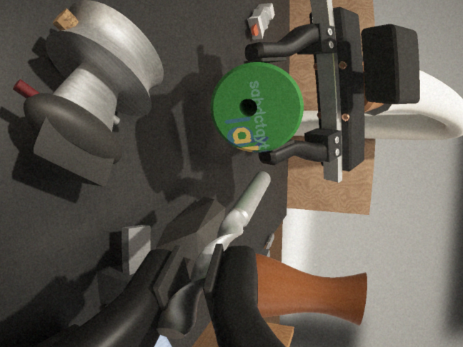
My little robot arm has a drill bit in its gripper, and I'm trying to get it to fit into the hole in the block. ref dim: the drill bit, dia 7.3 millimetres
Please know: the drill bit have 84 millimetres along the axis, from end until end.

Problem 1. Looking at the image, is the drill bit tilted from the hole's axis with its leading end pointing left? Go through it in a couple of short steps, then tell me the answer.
Leading end at [262, 178]
50 mm back along its center line: [224, 239]
If it were straight, that would be at [259, 246]
The difference has a component of 34.7 px left
At about 3.5 px/mm, that's 34.7 / 3.5 = 9.9 mm
Its back end leans asin(9.9 / 50) = 11° that way, so its leading end points right
Final answer: no
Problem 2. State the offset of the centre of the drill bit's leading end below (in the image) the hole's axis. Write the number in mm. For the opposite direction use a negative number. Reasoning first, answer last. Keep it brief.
Leading end at [262, 178], hole at [247, 107]
Gap along the axis ≈ 4.0 mm
Pushed straight in, it lands at [263, 175]
Its miss has a component of 67.7 px down in the image
Scale that way ≈ 2.18 px/mm
Offset = 67.7 / 2.18 = 31.1 mm
Final answer: 31.1
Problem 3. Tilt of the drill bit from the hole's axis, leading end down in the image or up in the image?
down
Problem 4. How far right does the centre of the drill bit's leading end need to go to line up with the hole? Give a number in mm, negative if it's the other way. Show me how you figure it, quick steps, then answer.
Leading end at [262, 178], hole at [247, 107]
Gap along the axis ≈ 4.0 mm
Pushed straight in, it lands at [263, 175]
Its miss has a component of 13.8 px right
Scale that way ≈ 2.27 px/mm
Offset = 13.8 / 2.27 = 6.1 mm
Final answer: -6.1
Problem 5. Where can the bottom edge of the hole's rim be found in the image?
[248, 116]
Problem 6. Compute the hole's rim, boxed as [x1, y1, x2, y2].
[238, 98, 257, 116]
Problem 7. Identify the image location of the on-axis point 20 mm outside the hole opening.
[243, 114]
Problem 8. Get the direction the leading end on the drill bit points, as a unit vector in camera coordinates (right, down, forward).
[0.19, -0.45, 0.87]
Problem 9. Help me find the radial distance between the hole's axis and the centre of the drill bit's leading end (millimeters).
31.7 mm
